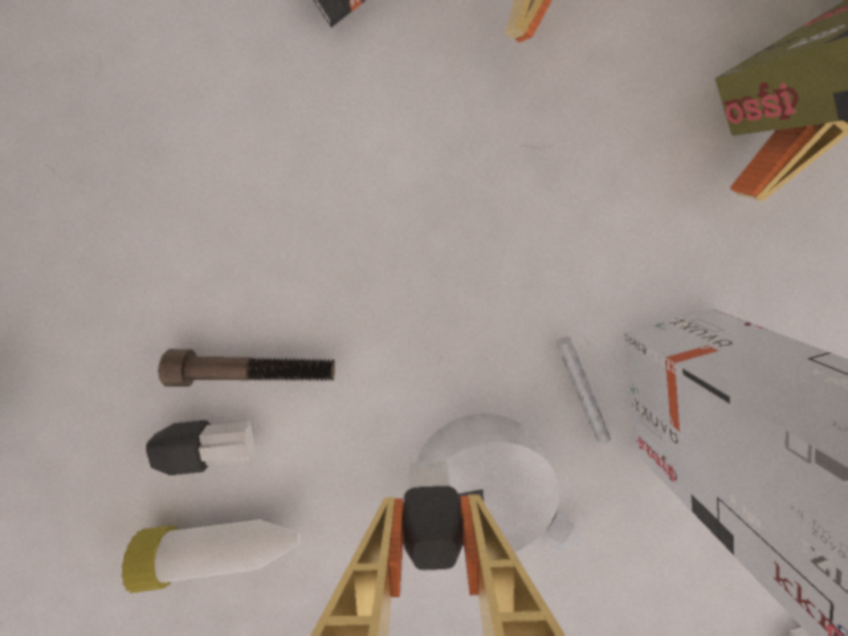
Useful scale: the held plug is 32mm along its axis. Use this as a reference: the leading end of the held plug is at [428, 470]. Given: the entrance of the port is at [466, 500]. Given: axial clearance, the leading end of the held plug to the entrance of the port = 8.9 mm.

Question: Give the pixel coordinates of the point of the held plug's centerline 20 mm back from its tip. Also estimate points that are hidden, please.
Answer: [432, 518]

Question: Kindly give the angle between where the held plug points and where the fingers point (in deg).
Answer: 3

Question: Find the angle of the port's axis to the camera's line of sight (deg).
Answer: 43

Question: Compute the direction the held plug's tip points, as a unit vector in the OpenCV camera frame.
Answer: [-0.04, -0.29, 0.96]

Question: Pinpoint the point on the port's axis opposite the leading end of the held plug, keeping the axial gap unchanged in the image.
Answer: [472, 519]

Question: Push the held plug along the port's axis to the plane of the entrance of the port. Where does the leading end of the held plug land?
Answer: [425, 453]

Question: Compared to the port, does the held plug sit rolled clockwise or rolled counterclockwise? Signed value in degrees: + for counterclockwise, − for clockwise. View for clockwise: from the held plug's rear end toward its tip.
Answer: -5

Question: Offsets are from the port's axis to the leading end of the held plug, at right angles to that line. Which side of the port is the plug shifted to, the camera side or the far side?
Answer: The camera side, 23.3 mm.

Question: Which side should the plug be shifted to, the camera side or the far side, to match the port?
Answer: The far side, 23.3 mm.

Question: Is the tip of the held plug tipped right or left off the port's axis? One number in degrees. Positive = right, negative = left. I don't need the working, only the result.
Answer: 4

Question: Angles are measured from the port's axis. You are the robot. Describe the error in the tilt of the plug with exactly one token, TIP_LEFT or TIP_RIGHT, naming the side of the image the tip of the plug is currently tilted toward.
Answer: TIP_RIGHT
